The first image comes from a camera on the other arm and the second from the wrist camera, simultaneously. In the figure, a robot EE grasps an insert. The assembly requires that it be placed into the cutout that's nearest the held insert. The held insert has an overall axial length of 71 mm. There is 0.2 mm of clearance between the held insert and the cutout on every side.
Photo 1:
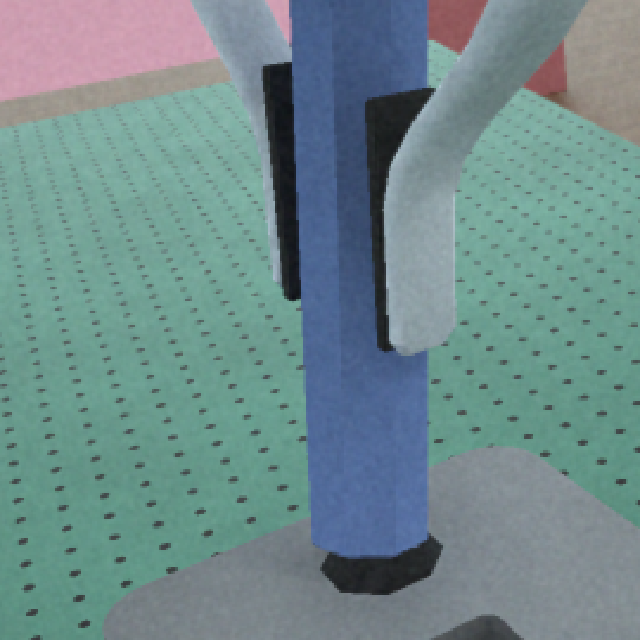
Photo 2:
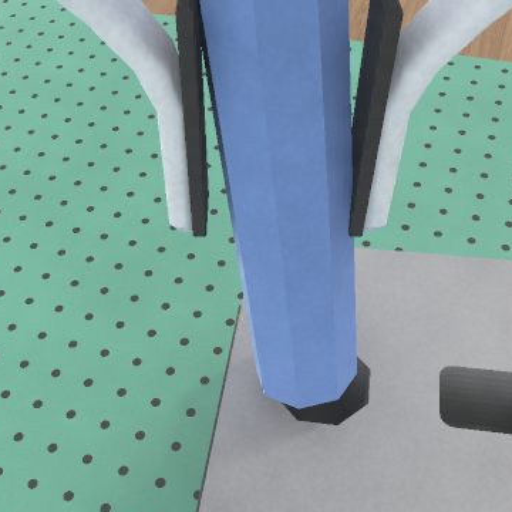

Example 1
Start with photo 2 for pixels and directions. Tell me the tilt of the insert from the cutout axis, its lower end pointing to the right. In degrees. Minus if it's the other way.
6
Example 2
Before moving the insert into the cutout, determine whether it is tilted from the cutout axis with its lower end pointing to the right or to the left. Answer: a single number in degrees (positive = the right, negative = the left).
6
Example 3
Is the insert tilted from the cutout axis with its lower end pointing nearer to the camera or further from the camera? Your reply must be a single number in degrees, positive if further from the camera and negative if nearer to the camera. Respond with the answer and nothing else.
-13
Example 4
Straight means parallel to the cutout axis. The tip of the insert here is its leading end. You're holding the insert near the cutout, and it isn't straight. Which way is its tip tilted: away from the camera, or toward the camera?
toward
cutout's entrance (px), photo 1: (381, 557)
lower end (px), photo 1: (368, 538)
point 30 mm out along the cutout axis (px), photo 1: (342, 363)
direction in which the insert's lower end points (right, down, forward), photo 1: [-0.03, 0.92, 0.39]
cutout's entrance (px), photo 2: (322, 380)
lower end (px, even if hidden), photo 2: (305, 374)
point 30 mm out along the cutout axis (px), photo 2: (332, 266)
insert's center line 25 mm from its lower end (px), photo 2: (293, 252)
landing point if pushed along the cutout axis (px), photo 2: (305, 380)
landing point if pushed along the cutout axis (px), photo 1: (371, 549)
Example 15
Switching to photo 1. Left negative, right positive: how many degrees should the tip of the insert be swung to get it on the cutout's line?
10°
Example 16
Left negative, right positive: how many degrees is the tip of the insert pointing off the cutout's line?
-10°
